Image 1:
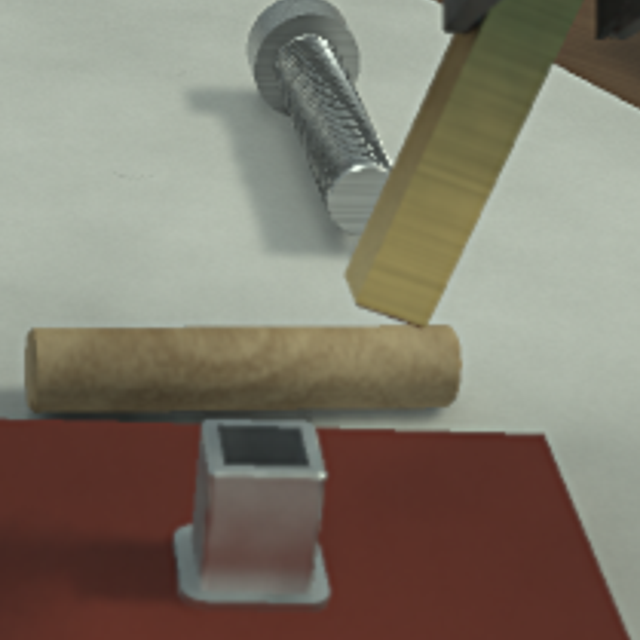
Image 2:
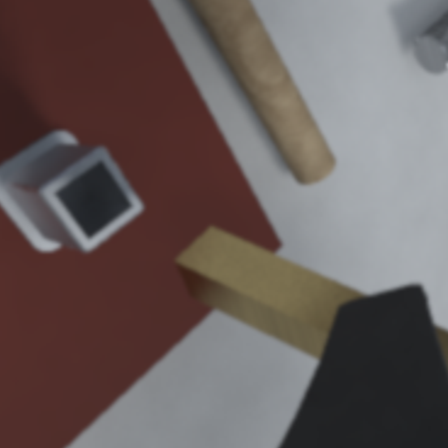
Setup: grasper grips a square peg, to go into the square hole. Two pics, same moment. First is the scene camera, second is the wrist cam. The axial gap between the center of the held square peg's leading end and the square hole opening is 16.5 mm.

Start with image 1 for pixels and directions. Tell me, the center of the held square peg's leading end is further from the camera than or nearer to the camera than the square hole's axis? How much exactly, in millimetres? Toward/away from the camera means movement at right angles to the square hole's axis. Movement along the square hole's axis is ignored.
Further, 4.6 mm
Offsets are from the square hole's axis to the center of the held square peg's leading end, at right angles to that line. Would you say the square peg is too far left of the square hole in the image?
No
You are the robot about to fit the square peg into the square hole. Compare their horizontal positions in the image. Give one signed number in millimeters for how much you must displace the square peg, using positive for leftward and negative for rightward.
+11.3 mm
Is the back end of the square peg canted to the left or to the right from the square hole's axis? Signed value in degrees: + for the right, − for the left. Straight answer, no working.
17
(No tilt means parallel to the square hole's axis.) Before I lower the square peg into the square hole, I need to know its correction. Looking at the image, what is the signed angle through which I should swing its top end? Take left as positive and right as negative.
17°
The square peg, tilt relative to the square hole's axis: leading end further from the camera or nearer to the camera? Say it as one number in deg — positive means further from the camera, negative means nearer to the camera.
-7
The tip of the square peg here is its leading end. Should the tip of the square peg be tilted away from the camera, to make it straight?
Yes
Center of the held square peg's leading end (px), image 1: [383, 304]
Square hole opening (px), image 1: [263, 445]
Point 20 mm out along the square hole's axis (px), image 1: [280, 281]
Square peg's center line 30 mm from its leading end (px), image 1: [503, 47]
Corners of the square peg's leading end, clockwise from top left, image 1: [346, 280], [409, 302], [420, 328], [356, 306]
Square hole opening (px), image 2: [95, 200]
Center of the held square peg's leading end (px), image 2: [198, 260]
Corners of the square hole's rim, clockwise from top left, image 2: [53, 193], [101, 159], [133, 206], [88, 240]
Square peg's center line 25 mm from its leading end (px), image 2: [323, 318]
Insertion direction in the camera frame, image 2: [-0.75, -0.17, 0.64]
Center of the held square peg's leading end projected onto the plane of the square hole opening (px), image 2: [145, 246]
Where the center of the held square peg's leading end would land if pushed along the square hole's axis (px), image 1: [365, 437]
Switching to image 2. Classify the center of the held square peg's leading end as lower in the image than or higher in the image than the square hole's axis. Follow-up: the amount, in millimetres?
Lower, 5.7 mm
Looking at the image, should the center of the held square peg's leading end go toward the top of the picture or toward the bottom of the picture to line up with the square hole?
Up
